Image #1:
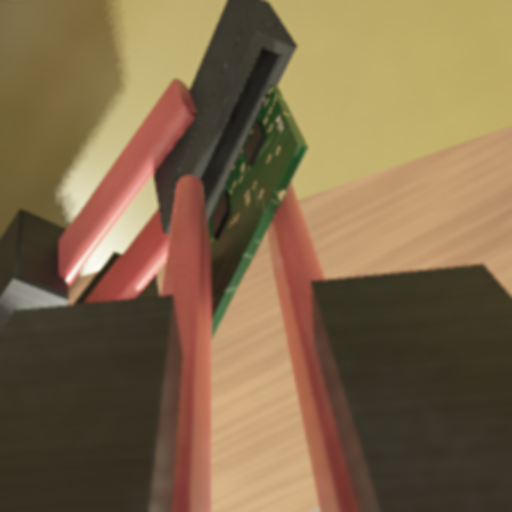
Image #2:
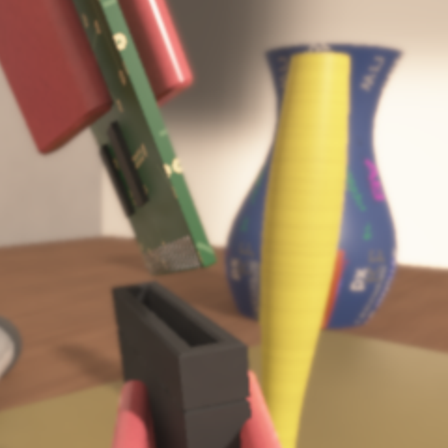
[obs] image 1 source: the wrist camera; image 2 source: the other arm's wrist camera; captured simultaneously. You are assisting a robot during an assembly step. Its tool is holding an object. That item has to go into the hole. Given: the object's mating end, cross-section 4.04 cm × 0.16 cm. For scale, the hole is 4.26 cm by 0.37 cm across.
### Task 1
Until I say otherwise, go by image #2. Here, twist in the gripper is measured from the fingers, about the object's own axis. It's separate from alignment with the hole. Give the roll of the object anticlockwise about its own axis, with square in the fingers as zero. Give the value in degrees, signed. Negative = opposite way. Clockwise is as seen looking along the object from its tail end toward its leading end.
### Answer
-30
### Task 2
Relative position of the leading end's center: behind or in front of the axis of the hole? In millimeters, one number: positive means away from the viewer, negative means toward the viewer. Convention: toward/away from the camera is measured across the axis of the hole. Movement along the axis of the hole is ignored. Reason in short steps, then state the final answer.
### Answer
Image #2: leading end at (178, 271), hole at (165, 309)
Image #1: leading end at (230, 181), hole at (224, 149)
Let g be the gap along the axis, d the offset away from image #2's camera, and s the offset to the right in image #2
s ≈ 2.4 mm
In image #2 it looks 5.0 mm out along the axis: 0.97 g + 0.23 d = 5.0
In image #1 it looks -1.0 mm across the axis (right is positive): 0.8 d + 0.6 s = -1.0
Solving: g = 5.9 mm, d = -3.0 mm
=> -3.0
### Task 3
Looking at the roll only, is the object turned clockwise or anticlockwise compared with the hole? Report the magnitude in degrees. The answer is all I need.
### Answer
1° clockwise
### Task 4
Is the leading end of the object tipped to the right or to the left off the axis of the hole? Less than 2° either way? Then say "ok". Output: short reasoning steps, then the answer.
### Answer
Leading end at (178, 271)
20 mm back along its center line: (120, 129)
If it were straight, that would be at (162, 114)
The difference has a component of 43.9 px to the left
At about 7.59 px/mm, that's 43.9 / 7.59 = 5.8 mm
Its tail end leans asin(5.8 / 20) = 17° that way, so its leading end points to the right
=> right
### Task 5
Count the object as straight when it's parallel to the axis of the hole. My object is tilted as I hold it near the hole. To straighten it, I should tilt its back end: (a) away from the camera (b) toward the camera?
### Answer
b
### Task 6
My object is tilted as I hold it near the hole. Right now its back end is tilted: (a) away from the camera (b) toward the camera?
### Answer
a
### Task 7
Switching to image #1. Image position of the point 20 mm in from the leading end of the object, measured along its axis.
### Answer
(233, 218)
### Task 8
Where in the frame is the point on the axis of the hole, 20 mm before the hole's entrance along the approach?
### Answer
(244, 207)
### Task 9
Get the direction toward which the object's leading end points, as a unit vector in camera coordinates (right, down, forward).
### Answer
[0.04, -0.42, 0.91]
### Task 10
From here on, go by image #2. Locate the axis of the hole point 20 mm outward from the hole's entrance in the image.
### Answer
(150, 165)
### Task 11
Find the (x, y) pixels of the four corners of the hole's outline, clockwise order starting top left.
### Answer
(126, 287), (147, 283), (222, 341), (192, 346)
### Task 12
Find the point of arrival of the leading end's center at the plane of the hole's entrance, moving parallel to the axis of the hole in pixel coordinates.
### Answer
(182, 312)
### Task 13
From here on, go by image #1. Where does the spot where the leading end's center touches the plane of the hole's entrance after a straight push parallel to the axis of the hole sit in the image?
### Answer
(224, 165)
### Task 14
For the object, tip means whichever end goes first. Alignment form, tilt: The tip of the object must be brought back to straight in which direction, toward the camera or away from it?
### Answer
The tip must be brought back 18° toward the camera.
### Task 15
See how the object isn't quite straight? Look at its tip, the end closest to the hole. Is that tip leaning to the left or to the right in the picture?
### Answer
Right
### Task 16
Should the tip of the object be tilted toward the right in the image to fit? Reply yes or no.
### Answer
no
